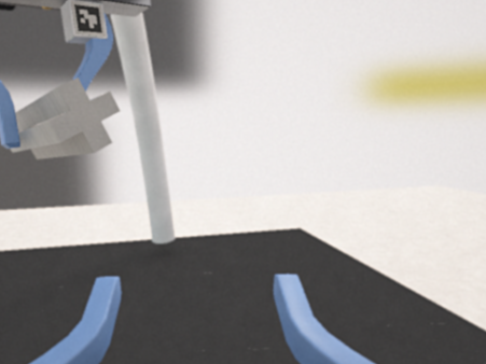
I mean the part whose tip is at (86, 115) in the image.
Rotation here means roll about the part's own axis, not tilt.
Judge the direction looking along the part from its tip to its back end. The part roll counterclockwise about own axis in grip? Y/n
Yes
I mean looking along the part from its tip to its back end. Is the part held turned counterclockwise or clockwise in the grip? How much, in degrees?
22° counterclockwise
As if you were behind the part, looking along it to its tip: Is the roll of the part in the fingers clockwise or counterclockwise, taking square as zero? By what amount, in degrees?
22° clockwise
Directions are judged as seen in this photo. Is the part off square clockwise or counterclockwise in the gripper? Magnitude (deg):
22° counterclockwise
